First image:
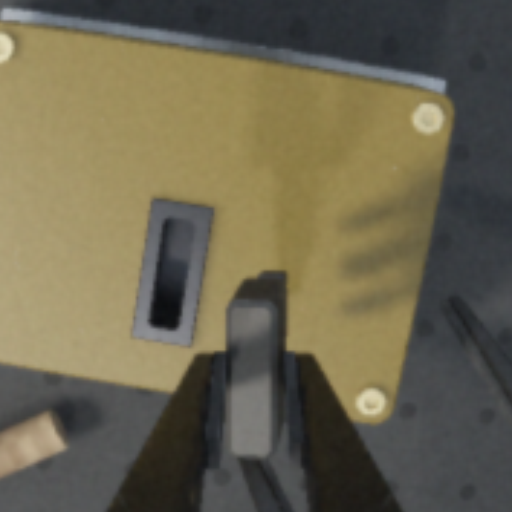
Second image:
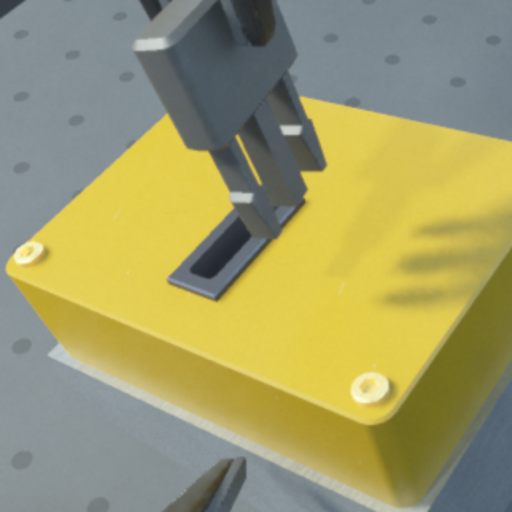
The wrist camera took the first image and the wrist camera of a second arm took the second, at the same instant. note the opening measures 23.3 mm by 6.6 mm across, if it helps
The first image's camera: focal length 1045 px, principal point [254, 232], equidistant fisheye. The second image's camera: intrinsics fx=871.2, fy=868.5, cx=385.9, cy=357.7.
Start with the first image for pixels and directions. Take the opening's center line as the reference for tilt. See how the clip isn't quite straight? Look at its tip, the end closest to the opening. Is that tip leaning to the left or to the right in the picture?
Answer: Right

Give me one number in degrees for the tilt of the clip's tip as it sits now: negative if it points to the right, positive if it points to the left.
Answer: -7°

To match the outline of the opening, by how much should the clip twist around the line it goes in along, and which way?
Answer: Clockwise, 10°.

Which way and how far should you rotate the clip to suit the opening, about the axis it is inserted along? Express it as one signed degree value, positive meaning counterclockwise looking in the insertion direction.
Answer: -10°

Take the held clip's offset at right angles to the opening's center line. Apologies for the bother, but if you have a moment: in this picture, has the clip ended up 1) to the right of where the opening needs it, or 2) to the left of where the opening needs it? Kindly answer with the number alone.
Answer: 1

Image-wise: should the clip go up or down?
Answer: Up

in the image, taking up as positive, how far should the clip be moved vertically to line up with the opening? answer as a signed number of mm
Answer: +5.0 mm

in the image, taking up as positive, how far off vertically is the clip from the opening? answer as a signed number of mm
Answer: -5.0 mm
